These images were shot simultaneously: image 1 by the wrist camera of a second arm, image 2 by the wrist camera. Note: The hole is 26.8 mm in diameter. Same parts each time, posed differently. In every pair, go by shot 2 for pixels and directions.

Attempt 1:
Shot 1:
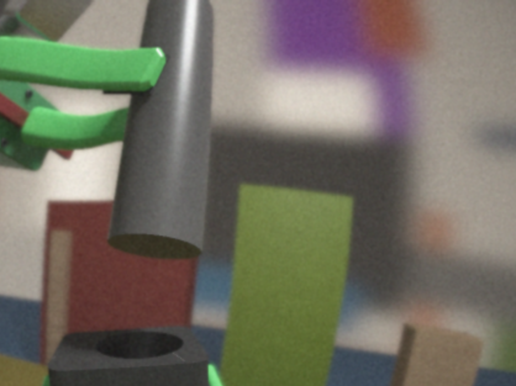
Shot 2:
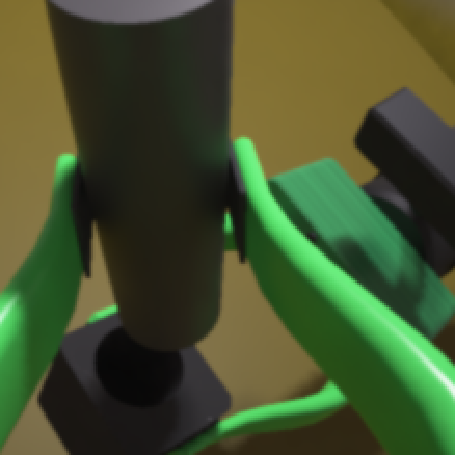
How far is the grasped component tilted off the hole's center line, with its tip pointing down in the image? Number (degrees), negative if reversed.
0
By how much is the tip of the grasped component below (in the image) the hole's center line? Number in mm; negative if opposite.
-7
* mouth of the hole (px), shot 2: x=139, y=364

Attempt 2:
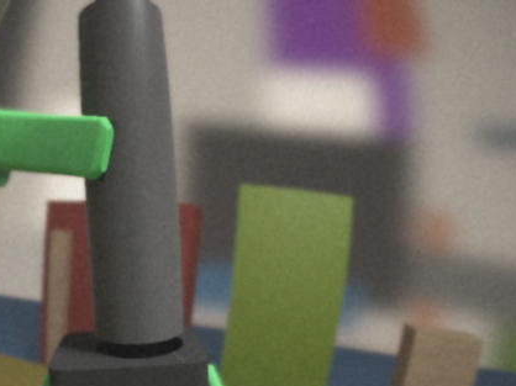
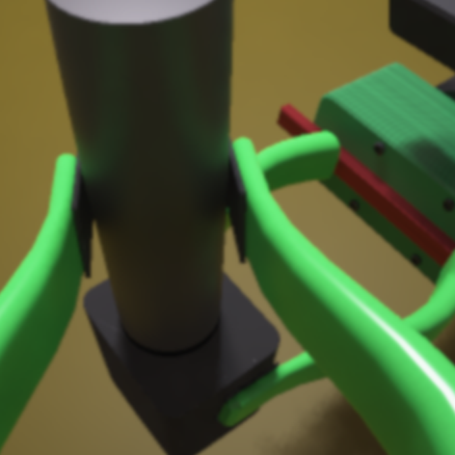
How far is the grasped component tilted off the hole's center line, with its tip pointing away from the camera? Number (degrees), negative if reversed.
0
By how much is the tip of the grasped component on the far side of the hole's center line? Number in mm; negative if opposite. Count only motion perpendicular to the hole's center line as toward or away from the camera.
0
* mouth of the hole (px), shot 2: x=169, y=311

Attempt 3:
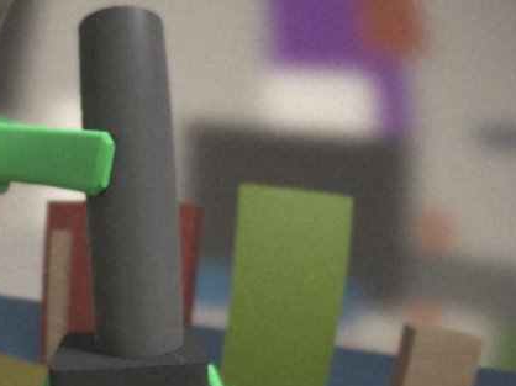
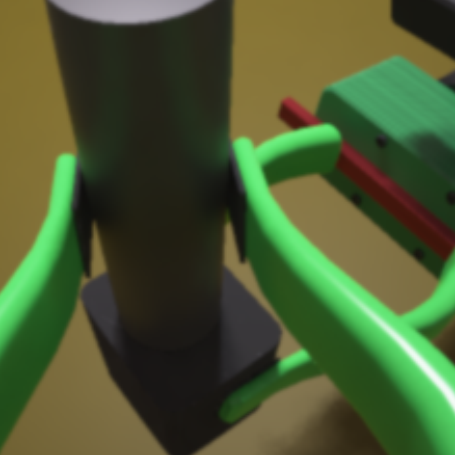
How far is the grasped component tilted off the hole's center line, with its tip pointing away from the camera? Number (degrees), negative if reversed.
0
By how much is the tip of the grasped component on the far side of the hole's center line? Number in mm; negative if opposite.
0
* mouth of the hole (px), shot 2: x=169, y=304

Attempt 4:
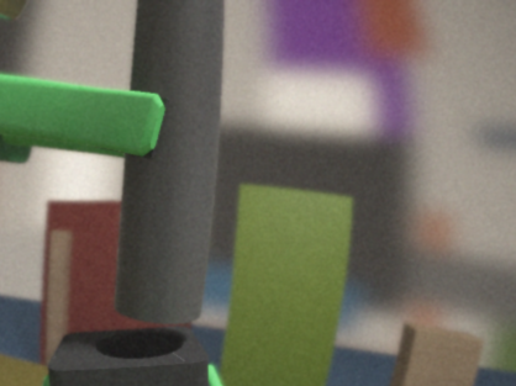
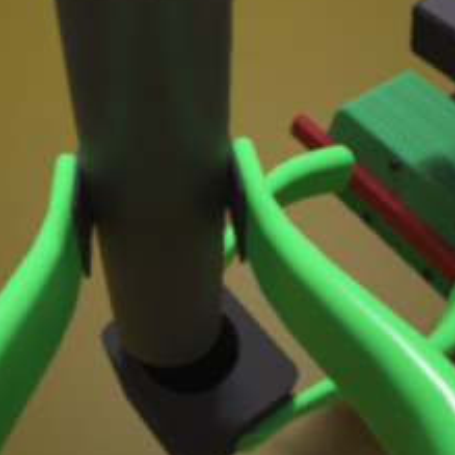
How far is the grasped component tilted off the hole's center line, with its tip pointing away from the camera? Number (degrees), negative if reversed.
-9
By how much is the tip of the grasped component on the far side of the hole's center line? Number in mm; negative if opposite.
4
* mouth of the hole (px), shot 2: x=189, y=346
